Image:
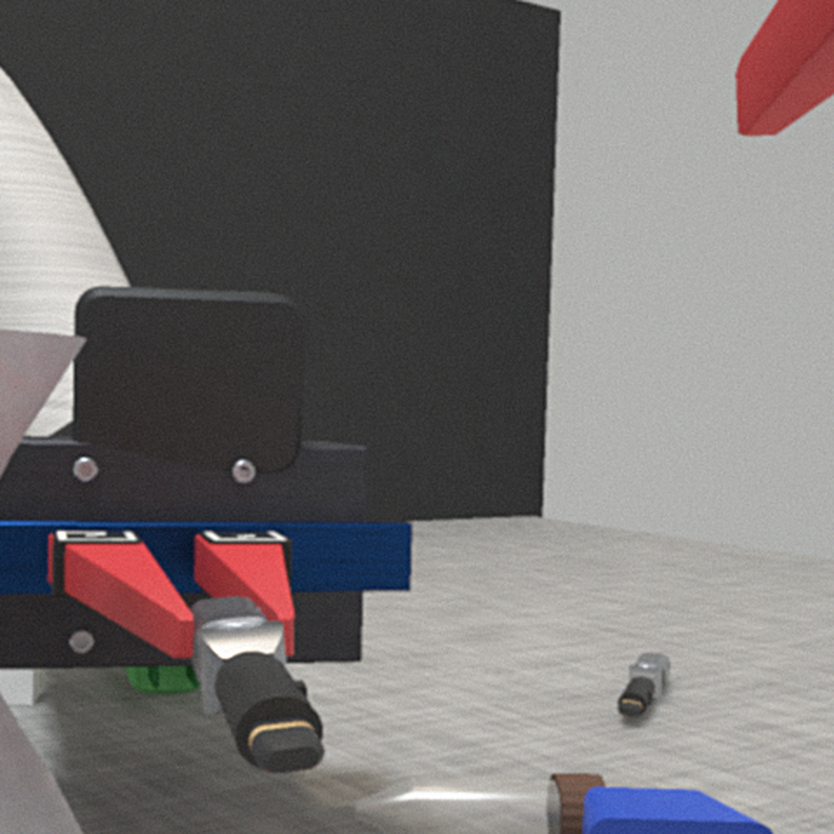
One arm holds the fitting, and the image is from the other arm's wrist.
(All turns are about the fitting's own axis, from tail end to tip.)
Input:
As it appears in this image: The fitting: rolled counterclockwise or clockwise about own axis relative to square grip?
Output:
Counterclockwise
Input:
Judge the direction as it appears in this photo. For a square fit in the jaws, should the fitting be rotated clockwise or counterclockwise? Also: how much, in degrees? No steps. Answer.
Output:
Clockwise, 6 degrees
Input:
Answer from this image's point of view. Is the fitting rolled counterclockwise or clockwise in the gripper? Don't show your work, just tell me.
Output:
Counterclockwise
